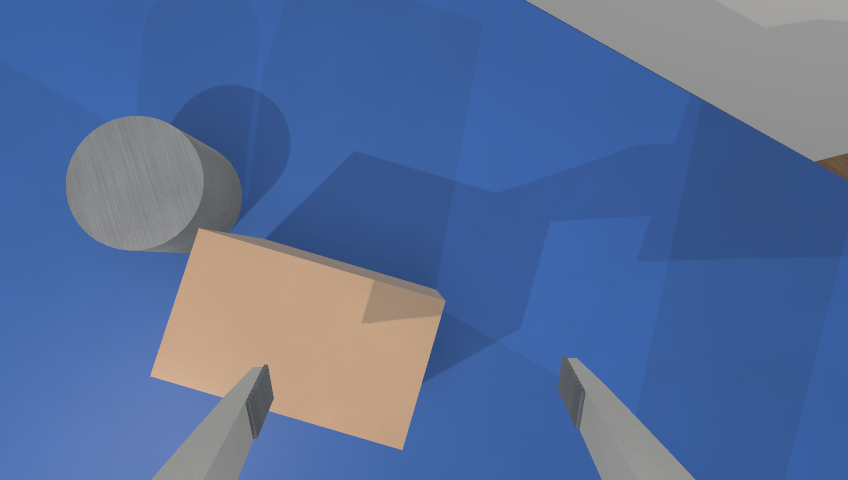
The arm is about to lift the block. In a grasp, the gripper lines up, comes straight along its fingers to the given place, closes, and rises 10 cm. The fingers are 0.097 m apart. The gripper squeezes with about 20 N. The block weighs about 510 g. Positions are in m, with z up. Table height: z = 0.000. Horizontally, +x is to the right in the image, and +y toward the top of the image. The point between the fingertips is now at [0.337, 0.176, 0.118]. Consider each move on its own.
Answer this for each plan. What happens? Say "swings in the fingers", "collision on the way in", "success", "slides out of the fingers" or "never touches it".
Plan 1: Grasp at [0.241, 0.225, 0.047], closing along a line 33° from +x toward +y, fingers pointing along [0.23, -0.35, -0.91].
slides out of the fingers
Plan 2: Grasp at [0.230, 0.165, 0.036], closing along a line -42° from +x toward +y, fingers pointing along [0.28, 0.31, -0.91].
slides out of the fingers
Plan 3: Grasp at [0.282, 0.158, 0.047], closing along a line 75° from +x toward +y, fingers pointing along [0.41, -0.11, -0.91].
collision on the way in
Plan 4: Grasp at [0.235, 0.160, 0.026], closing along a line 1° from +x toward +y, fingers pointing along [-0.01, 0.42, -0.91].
collision on the way in
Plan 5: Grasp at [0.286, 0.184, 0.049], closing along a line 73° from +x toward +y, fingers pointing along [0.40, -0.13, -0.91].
success
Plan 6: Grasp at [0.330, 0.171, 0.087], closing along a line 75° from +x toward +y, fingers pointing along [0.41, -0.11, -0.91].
never touches it
